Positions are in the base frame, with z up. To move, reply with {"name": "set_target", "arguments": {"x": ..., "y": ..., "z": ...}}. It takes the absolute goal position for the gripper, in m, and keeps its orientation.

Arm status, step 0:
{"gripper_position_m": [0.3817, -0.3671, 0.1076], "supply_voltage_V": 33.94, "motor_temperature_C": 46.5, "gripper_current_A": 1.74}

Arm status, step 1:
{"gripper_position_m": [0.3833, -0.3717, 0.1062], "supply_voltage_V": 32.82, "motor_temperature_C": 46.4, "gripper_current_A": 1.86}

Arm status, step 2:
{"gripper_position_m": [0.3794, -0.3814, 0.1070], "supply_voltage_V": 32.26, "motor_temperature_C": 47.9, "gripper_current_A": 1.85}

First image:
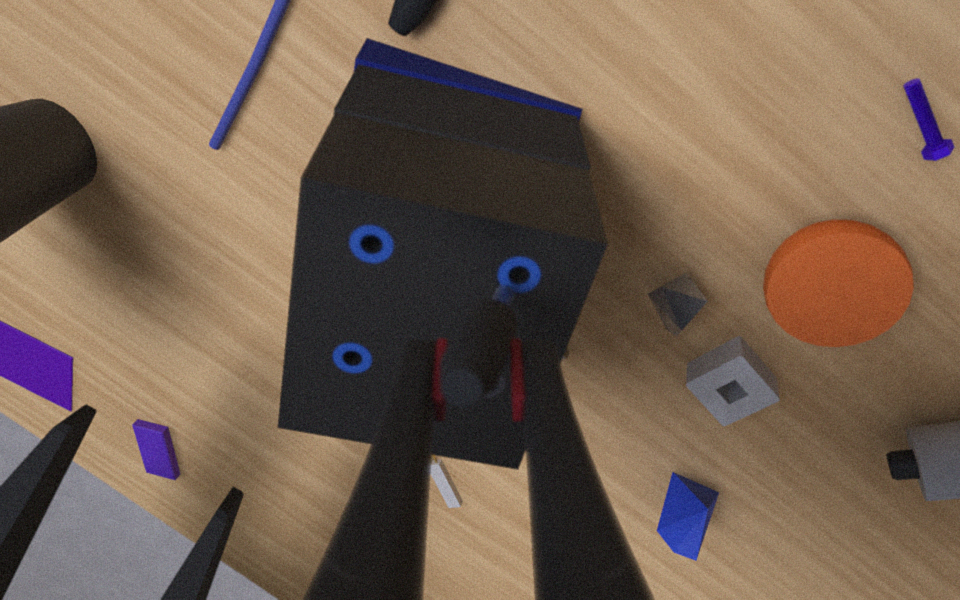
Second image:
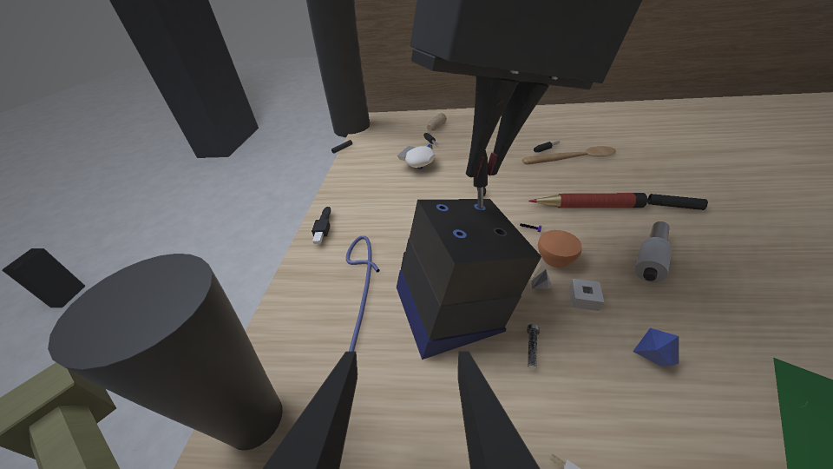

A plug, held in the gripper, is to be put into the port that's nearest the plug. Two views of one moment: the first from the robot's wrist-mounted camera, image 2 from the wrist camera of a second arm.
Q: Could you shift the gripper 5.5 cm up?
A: {"name": "set_target", "arguments": {"x": 0.3794, "y": -0.3814, "z": 0.1620}}

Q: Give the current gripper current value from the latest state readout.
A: 1.85 A
